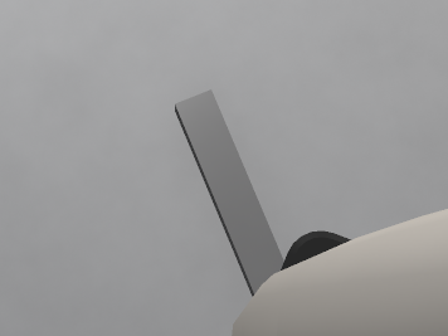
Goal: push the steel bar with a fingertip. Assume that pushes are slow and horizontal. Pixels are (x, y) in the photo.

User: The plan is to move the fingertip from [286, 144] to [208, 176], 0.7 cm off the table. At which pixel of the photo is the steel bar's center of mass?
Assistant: [233, 196]

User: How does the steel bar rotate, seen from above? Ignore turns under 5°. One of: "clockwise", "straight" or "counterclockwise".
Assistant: counterclockwise
